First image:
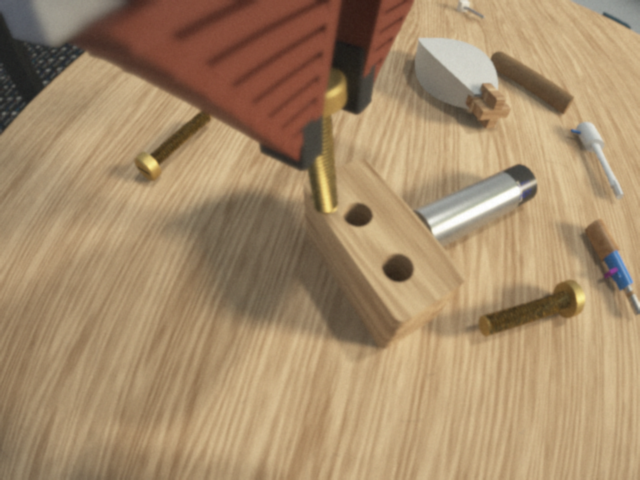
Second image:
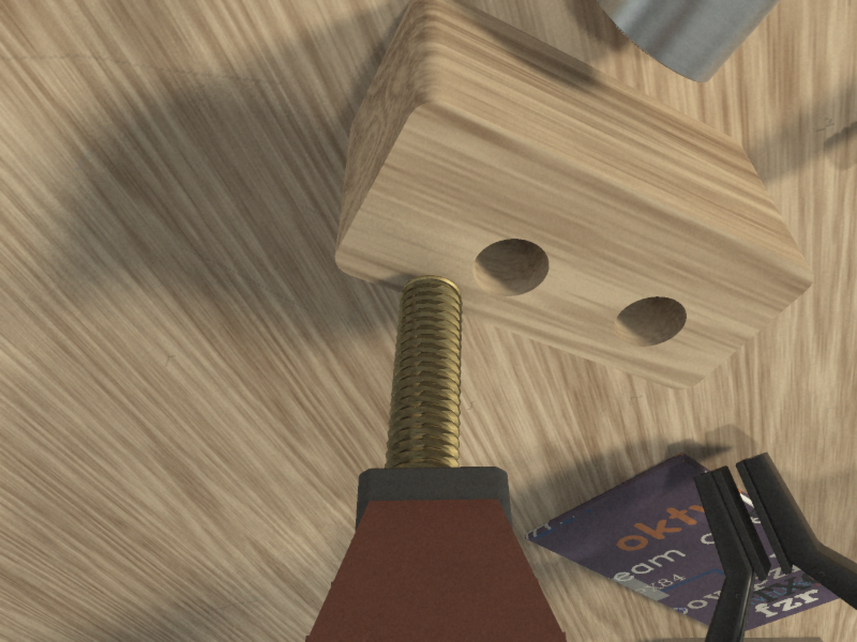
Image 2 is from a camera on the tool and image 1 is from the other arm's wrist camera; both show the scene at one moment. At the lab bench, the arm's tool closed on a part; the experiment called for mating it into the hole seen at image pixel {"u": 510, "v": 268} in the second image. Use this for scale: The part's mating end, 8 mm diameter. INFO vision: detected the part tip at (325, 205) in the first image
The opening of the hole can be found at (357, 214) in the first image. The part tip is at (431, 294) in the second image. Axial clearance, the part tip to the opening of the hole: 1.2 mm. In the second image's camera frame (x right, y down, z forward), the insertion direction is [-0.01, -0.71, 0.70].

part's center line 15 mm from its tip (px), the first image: (322, 173)
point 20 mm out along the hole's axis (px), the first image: (363, 170)
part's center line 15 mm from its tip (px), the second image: (426, 390)
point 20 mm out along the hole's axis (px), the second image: (527, 392)
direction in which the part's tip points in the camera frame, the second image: [0.04, -0.75, 0.66]
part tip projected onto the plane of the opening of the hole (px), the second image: (431, 288)
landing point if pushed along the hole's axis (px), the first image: (325, 207)
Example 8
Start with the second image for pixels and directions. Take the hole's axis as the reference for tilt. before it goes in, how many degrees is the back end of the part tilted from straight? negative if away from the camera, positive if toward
-3°
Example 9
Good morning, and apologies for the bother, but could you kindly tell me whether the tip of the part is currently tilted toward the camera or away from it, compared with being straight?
Toward
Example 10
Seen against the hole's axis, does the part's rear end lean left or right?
left
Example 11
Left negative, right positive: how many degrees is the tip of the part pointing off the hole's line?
3°
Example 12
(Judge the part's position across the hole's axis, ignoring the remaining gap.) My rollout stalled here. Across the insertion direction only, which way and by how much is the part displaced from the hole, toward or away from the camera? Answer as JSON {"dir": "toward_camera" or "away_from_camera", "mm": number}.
{"dir": "away_from_camera", "mm": 2}
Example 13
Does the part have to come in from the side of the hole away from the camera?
Yes
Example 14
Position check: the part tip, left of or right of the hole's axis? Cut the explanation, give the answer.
left
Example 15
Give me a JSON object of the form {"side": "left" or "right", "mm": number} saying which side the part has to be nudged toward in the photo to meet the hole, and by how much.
{"side": "right", "mm": 10}
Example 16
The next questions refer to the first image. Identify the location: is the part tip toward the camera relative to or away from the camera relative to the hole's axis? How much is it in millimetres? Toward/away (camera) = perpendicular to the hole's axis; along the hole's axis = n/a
2 mm away
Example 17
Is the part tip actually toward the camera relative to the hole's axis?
no
